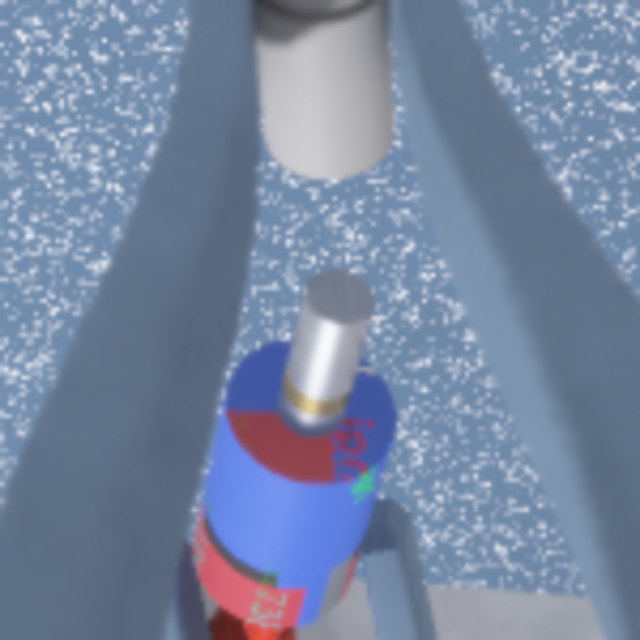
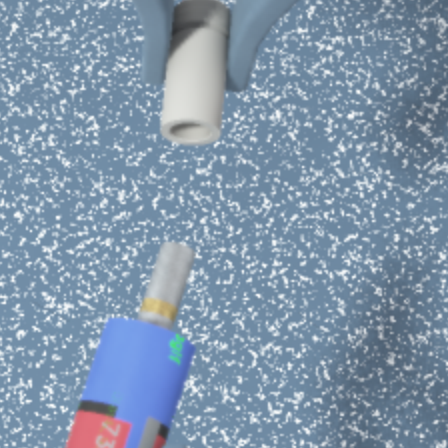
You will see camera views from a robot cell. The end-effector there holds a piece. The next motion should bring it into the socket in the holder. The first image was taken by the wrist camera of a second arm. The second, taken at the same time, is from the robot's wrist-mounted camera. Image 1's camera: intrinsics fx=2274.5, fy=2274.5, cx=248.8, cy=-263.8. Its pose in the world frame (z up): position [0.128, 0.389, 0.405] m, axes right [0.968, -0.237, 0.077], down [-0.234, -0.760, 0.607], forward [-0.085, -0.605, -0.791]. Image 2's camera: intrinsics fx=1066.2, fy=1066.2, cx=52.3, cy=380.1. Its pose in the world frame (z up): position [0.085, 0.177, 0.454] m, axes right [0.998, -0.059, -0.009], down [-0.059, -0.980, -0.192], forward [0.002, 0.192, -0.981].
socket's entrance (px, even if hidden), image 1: [329, 130]
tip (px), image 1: [340, 296]
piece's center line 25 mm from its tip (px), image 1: [295, 468]
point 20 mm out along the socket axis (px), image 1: [339, 292]
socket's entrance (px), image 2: [190, 132]
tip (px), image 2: [178, 248]
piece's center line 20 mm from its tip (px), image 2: [143, 358]
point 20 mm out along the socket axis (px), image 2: [179, 242]
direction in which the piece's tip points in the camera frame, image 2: [0.32, -0.93, 0.17]
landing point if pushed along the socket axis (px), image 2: [190, 133]
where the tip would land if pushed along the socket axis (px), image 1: [329, 126]
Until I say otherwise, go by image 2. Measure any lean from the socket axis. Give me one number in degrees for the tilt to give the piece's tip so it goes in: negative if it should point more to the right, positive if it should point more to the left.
+12°
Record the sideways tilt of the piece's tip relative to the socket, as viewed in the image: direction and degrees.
Right, 12°
